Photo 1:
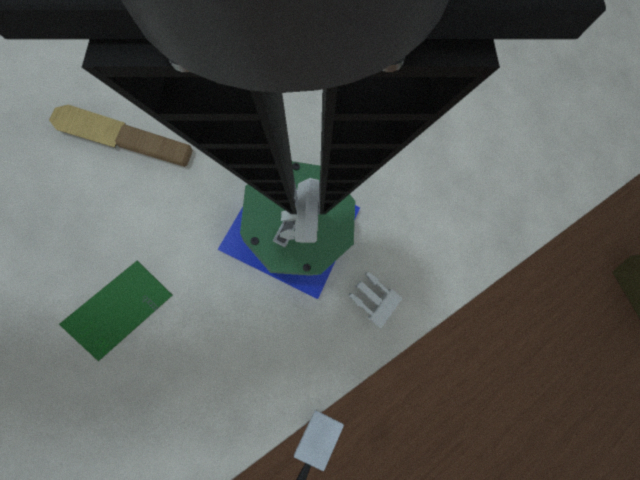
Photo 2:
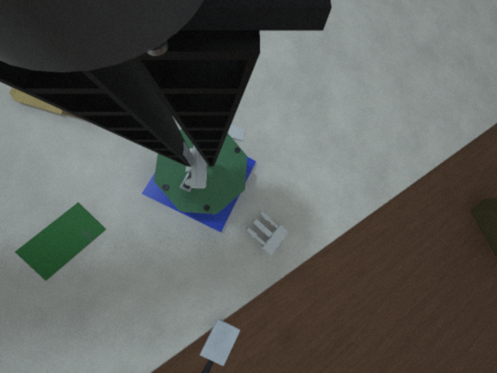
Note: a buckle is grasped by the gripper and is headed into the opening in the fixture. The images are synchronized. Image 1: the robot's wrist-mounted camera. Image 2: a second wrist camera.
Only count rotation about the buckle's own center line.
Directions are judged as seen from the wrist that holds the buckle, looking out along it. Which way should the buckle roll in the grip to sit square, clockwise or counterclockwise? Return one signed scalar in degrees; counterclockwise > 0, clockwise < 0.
+3.7

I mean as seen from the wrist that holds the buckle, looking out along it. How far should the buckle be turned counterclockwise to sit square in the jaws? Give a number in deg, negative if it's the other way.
+3.7

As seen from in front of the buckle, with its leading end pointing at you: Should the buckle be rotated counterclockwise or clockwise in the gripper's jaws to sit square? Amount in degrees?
3.7° clockwise
